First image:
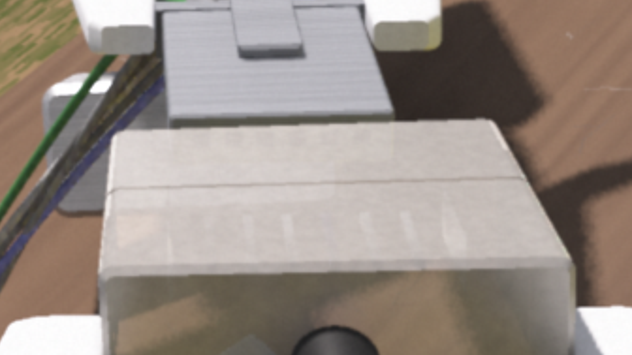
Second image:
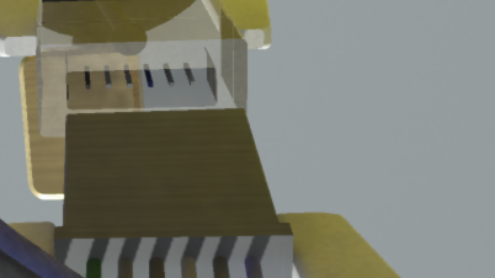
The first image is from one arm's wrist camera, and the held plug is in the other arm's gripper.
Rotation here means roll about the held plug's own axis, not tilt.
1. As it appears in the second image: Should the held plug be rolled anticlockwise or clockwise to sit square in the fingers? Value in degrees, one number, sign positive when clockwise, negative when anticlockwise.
0
